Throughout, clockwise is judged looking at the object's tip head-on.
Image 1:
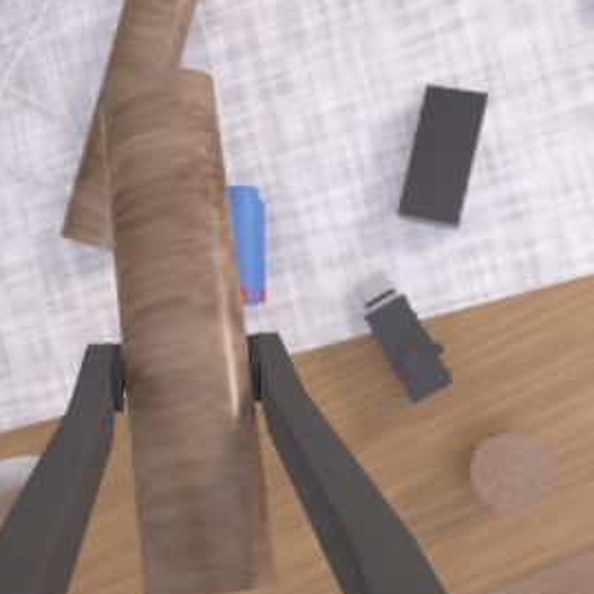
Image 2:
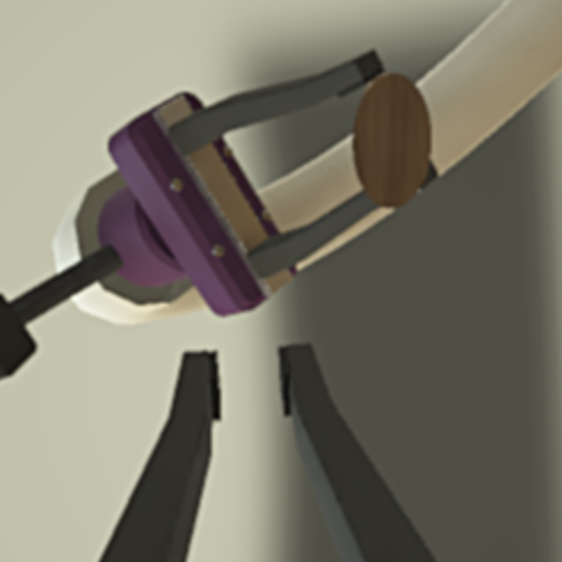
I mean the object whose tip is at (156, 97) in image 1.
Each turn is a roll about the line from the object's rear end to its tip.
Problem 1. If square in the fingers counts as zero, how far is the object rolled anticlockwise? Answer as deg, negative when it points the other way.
-30
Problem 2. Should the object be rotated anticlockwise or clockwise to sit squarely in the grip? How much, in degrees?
30 degrees anticlockwise
